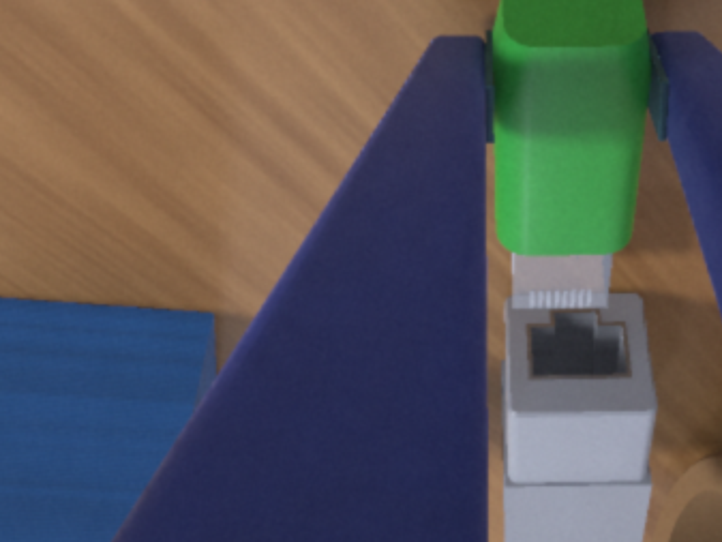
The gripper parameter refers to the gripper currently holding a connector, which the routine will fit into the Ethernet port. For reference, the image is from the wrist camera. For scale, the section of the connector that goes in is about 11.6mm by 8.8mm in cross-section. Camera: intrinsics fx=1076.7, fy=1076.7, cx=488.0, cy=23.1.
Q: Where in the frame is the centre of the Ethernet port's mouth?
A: [578, 350]
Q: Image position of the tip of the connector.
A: [558, 286]
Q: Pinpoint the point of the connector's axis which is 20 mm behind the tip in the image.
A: [563, 185]
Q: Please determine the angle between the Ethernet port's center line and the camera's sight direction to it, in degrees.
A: 32.8
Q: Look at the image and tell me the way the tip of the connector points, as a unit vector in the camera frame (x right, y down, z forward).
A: [0.01, 0.75, 0.67]
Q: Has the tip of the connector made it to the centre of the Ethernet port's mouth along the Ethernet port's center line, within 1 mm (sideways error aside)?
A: No
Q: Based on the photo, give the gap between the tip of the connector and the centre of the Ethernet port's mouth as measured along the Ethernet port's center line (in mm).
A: 12.0
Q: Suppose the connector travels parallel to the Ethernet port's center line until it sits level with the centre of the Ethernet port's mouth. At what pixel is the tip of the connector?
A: [556, 340]
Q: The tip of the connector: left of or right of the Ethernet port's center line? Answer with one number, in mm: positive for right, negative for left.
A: -3.0
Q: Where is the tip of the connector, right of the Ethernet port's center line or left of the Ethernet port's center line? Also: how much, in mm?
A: 3.0 mm left
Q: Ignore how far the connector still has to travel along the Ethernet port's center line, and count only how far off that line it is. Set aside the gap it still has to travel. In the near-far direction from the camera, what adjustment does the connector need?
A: Move it nearer the camera.
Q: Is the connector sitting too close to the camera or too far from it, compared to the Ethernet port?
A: Too far
